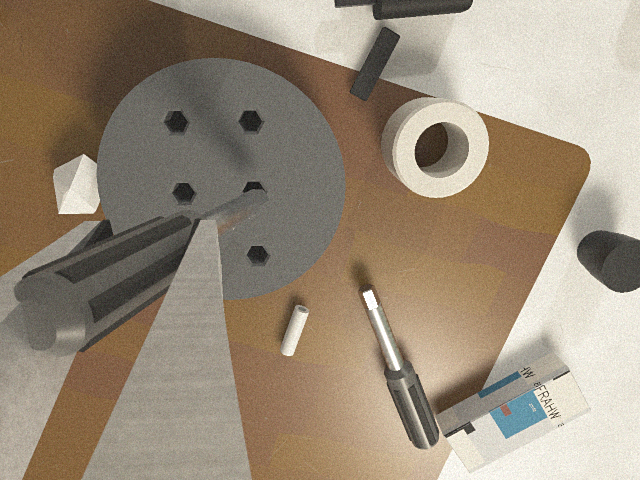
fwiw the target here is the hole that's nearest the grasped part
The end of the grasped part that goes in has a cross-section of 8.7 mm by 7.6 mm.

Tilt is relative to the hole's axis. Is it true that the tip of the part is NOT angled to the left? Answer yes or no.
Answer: yes
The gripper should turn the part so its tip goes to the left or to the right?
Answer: So the tip goes to the left.
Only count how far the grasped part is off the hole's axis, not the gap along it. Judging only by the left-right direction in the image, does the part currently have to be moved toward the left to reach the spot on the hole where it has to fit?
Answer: Yes
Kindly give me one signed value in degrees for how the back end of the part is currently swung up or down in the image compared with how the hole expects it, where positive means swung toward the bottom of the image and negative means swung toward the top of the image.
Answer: -2°
